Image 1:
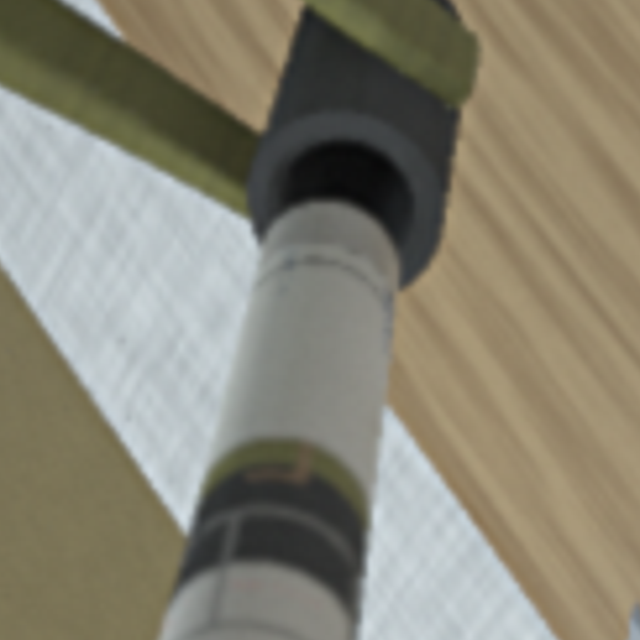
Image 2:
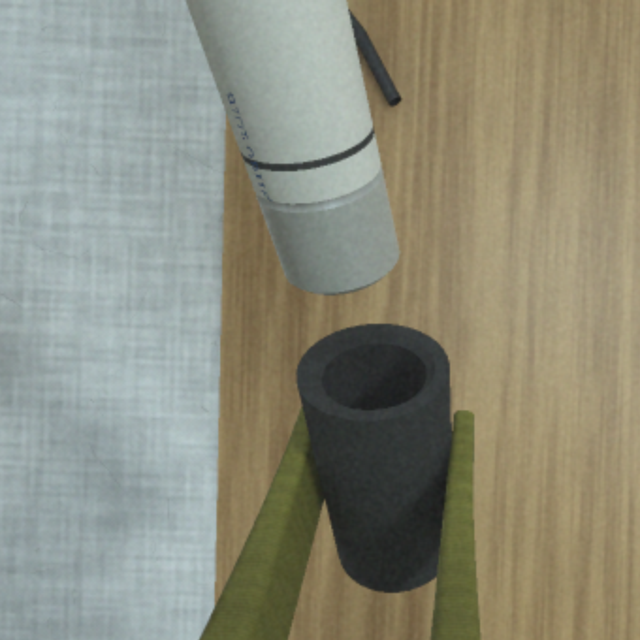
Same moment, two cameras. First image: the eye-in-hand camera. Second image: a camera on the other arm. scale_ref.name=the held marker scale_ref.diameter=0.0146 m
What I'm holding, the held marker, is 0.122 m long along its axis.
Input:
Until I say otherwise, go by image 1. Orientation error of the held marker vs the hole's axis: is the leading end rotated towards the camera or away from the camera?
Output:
away
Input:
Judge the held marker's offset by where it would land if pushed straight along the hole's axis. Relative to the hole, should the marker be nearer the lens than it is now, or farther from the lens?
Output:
Farther
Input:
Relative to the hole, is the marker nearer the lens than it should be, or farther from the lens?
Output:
Nearer
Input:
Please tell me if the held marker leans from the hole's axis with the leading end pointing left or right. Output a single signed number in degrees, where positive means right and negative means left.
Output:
-1
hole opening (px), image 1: (346, 211)
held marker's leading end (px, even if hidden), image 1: (329, 269)
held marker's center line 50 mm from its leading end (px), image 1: (287, 498)
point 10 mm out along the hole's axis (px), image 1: (336, 254)
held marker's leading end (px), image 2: (344, 266)
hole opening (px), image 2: (373, 368)
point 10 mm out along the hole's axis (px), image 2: (366, 310)
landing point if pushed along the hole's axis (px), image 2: (360, 372)
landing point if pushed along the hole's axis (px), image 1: (347, 193)
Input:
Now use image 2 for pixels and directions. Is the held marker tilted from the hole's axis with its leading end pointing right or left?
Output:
right
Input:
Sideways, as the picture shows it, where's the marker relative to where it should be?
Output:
Too far left
